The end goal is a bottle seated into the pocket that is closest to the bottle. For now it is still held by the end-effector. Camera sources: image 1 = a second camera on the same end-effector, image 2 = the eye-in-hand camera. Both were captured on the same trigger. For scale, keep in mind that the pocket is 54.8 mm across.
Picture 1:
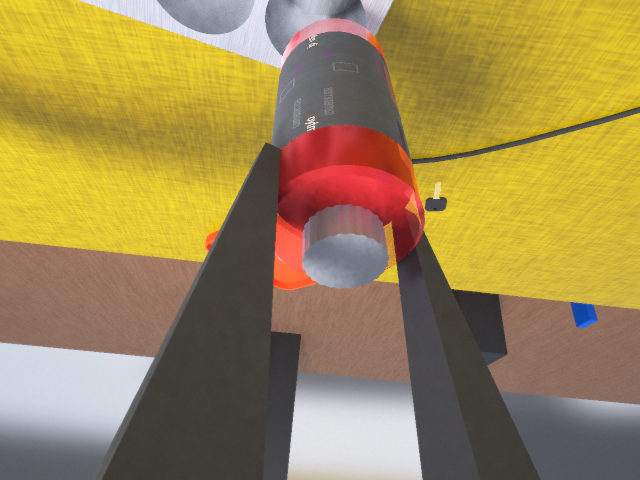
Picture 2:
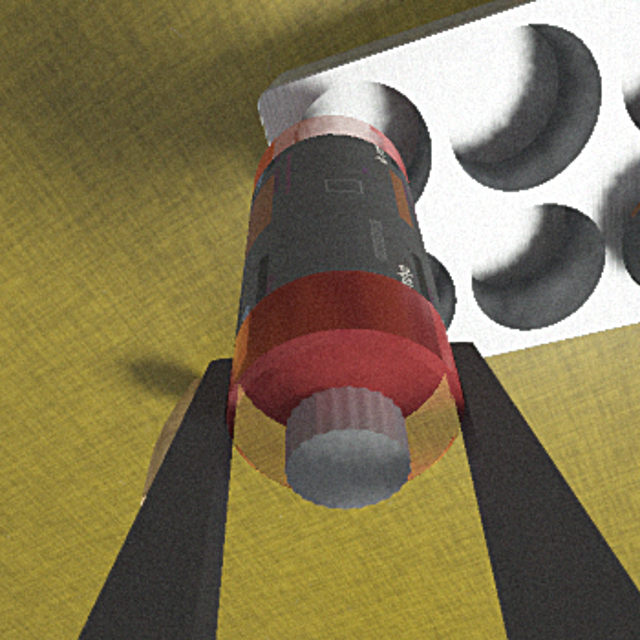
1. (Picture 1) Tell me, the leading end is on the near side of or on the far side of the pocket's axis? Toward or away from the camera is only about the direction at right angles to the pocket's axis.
Far side
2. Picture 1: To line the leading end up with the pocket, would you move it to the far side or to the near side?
Near side
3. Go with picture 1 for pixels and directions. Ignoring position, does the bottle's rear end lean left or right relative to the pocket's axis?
Right
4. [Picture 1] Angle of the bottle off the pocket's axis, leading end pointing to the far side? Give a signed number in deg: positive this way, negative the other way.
+12
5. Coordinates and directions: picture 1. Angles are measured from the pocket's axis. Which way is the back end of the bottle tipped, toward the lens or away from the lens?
Toward the lens
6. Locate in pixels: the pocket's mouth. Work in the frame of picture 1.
x=315, y=26
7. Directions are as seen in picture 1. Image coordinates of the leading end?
x=333, y=72
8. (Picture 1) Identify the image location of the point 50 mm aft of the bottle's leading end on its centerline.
x=336, y=127
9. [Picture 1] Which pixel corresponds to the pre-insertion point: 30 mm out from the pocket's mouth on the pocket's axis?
x=311, y=62
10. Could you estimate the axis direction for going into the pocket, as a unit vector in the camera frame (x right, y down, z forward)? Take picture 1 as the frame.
[0.07, -0.86, 0.51]
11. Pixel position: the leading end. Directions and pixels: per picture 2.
x=330, y=193
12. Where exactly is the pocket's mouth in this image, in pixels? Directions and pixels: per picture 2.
x=360, y=162
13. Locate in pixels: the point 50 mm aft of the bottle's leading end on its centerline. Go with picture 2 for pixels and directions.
x=335, y=274
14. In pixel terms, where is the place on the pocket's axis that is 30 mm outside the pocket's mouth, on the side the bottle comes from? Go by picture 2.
x=362, y=180
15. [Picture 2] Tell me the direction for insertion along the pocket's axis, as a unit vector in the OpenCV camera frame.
[0.05, -0.58, 0.82]
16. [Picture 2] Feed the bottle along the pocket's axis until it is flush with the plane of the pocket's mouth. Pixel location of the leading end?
x=331, y=172
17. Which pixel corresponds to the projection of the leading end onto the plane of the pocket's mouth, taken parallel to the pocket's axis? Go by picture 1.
x=336, y=33
